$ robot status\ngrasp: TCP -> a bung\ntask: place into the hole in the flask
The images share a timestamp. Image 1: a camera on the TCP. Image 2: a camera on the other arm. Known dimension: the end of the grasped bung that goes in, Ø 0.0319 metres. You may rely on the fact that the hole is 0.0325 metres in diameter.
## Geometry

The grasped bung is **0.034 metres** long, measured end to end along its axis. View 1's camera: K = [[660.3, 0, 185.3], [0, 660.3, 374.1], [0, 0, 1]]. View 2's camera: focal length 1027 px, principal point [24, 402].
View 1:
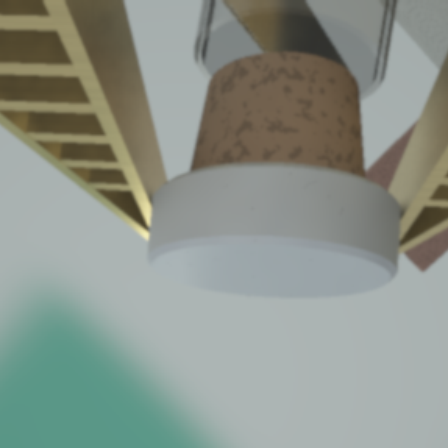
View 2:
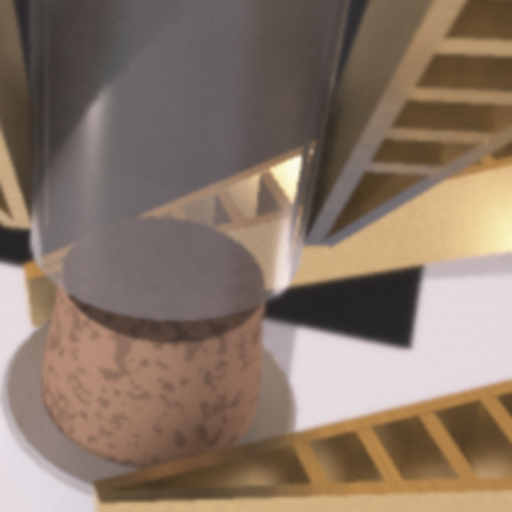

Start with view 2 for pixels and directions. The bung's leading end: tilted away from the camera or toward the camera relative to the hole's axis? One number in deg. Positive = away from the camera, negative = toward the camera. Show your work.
Leading end at [162, 275]
30 mm back along its center line: [143, 427]
If it were straight, that would be at [148, 438]
The difference has a component of 10.9 px away from the camera
At about 4.27 px/mm, that's 10.9 / 4.27 = 2.6 mm
Its back end leans asin(2.6 / 30) = 5° that way, so its leading end points toward the camera
=> -5
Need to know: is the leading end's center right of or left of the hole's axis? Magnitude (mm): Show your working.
Leading end at [162, 275], hole at [164, 242]
Gap along the axis ≈ 5.0 mm
Pushed straight in, it lands at [165, 243]
Its miss has a component of 0.5 px right
Scale that way ≈ 7.59 px/mm
Offset = 0.5 / 7.59 = 0.1 mm
=> 0.1 mm right
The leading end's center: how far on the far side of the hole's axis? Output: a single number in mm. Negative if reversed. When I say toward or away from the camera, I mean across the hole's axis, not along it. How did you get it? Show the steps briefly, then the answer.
View 2: leading end at [162, 275], hole at [164, 242]
View 1: leading end at [282, 93], hole at [287, 67]
Let g be the gap along the axis, d the offset away from view 2's camera, and s the offset to the right in view 2
s ≈ 0.1 mm
In view 2 it looks 4.4 mm out along the axis: 0.86 g - 0.52 d = 4.4
In view 1 it looks -0.2 mm across the axis (right is positive): 0.93 d - 0.38 s = -0.2
Solving: g = 5.0 mm, d = -0.2 mm
=> -0.2
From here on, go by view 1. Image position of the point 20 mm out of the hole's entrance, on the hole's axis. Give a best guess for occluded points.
[269, 171]
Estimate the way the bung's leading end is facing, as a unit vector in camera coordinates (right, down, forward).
[0.08, -0.99, 0.06]
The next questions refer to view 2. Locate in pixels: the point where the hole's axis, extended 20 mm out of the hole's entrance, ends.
[154, 361]
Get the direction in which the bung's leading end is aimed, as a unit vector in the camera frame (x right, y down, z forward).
[0.00, -0.70, -0.71]
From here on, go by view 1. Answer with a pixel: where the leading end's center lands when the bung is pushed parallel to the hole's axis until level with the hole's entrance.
[286, 67]
